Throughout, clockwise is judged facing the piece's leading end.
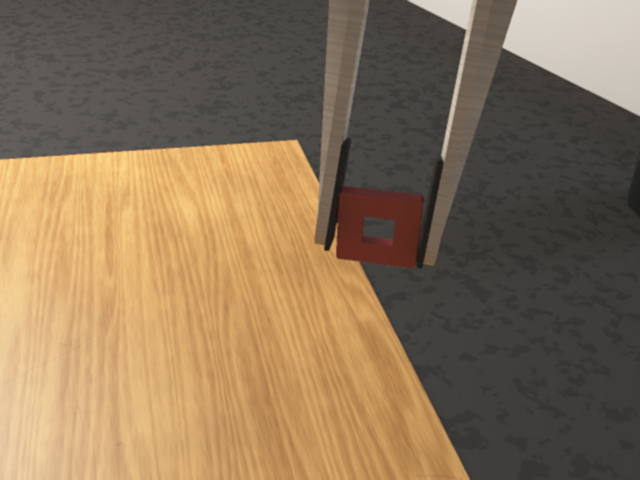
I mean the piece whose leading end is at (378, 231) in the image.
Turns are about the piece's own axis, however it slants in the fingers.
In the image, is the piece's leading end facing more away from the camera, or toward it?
toward
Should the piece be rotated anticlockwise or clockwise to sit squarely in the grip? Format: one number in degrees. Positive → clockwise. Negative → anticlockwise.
4.5
